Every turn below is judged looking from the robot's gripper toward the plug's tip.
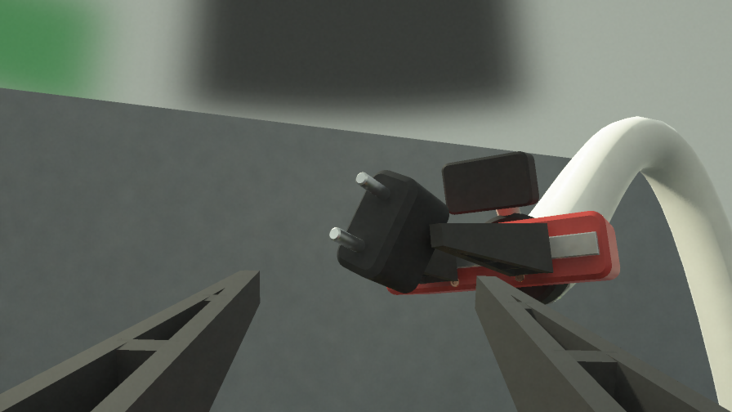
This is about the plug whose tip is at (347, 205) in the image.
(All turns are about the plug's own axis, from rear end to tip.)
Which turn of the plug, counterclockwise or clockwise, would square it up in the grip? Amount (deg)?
Clockwise, 28°

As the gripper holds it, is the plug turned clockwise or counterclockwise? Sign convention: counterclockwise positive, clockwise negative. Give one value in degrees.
28
